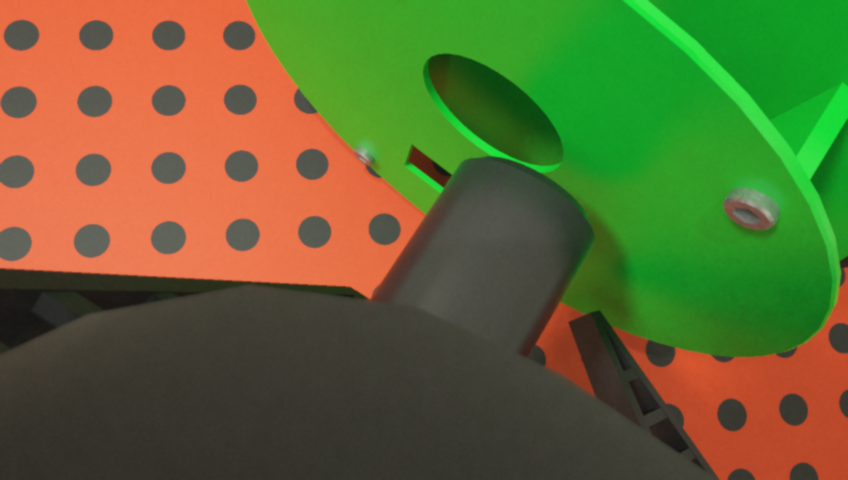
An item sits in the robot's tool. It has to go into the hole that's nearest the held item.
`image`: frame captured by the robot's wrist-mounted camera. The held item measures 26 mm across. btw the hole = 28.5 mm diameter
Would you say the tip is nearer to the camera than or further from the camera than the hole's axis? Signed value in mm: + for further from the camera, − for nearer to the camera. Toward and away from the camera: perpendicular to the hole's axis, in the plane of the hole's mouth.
2
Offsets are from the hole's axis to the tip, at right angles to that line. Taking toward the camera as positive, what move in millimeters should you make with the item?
2 mm
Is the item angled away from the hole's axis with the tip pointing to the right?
no
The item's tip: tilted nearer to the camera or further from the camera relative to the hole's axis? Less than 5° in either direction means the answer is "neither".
neither
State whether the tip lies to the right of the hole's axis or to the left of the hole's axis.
right
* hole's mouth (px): (490, 117)
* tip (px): (529, 197)
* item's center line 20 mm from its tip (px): (468, 295)
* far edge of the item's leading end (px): (513, 213)
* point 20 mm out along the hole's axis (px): (420, 207)
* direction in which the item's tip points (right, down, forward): [0.54, -0.81, 0.23]
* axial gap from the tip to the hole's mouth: 7 mm
